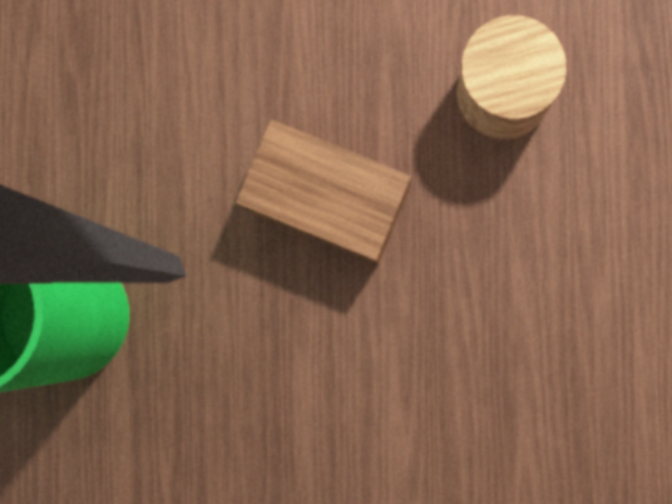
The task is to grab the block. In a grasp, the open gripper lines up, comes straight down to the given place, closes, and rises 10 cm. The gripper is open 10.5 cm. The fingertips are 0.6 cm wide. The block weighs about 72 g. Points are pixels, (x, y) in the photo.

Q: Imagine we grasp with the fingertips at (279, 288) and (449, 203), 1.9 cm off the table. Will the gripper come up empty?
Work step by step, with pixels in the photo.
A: Way in: clear.
The fingers overlap it by 1.1 cm from their tips.
They meet a corner or a slope.
That's too steep for friction to hold.
Answer: Yes.
